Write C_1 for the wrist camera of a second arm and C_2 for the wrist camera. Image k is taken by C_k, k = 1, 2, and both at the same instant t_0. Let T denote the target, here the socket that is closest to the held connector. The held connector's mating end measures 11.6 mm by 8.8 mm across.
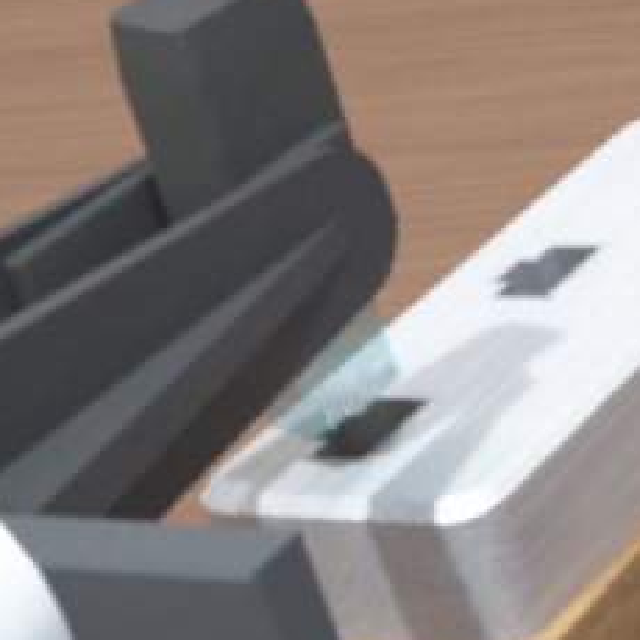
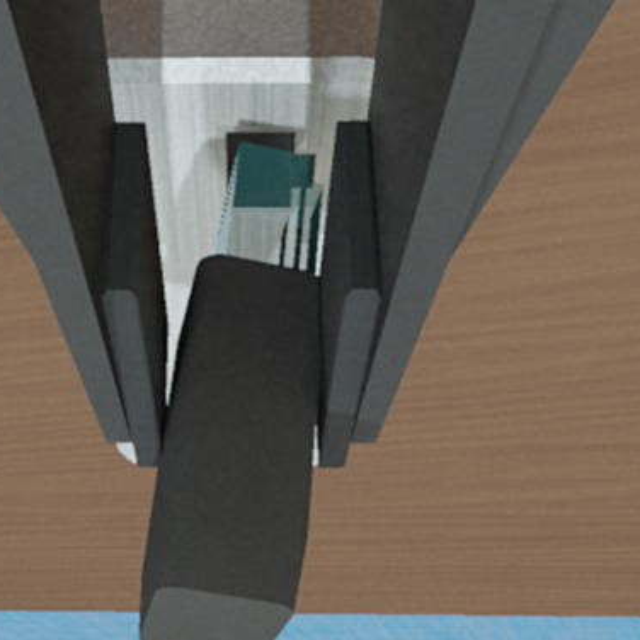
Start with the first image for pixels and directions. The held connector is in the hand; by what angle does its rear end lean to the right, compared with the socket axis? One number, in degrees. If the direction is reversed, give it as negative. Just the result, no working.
1
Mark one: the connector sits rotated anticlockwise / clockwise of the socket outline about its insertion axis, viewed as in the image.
clockwise
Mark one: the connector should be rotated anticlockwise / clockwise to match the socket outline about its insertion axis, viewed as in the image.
anticlockwise
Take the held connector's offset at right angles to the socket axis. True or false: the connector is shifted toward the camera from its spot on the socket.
True
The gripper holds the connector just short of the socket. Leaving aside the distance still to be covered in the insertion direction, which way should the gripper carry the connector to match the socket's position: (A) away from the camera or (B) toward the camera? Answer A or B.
A
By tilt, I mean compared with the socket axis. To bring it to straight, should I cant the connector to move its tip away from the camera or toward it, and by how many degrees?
Tip toward the camera, 7°
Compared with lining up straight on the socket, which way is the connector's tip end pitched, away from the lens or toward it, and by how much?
Away from the lens, 7°
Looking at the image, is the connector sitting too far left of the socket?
Yes
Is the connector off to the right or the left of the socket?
It's off to the left.
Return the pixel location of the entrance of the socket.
(370, 428)
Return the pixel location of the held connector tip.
(336, 404)
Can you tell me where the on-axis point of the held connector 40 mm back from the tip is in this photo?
(216, 42)
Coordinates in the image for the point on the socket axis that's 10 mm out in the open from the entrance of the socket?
(339, 341)
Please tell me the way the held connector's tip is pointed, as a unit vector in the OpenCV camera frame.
[0.17, 0.85, 0.51]
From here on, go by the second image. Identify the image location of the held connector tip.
(262, 188)
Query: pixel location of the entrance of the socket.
(259, 171)
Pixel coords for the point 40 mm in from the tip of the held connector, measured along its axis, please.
(219, 565)
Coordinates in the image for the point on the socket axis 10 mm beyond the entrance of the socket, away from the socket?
(260, 252)
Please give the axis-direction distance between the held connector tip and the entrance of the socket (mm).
5 mm
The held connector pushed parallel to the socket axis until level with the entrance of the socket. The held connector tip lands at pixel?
(262, 151)
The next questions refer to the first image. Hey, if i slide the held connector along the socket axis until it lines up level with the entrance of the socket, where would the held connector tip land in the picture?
(350, 444)
